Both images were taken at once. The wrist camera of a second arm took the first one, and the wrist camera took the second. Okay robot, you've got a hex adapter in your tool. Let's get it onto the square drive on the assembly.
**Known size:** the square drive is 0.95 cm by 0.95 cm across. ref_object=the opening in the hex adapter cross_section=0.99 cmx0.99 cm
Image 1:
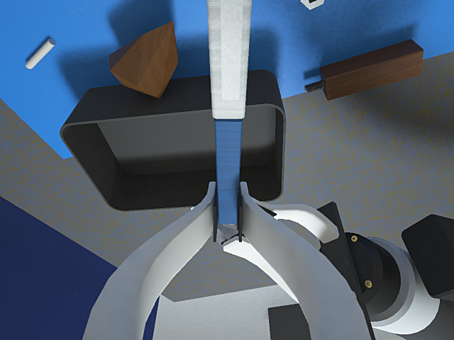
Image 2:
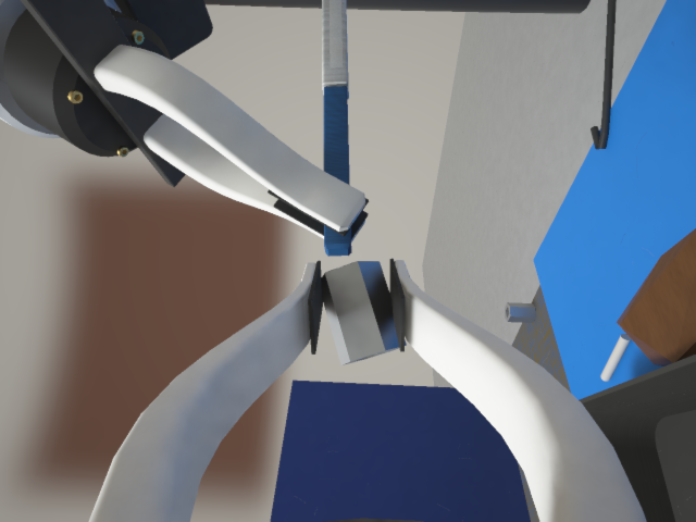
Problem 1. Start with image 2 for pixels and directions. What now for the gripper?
Swing the hex adapter's rear end 15.1 degrees left and 5.2 degrees closer to the camera, pivoting on its leading end. Turn it 13.5 degrees clockwise, as seen from its rear end. Shift the hex adapter 0.33 cm left and 0.32 cm farther from the camera. Then guide it straight on.
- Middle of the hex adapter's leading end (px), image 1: (233, 220)
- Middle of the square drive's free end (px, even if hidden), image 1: (227, 217)
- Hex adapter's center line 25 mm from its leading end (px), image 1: (228, 230)
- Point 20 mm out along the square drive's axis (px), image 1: (227, 235)
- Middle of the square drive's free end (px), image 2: (338, 252)
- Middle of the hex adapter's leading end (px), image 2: (348, 271)
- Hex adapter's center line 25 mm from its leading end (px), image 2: (369, 343)
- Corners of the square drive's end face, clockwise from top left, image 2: (326, 248), (349, 247), (349, 256), (327, 256)
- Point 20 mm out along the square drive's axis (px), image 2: (339, 307)
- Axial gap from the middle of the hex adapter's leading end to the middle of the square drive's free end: 0.84 cm
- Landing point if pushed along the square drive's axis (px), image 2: (347, 248)
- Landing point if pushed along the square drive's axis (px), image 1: (233, 212)
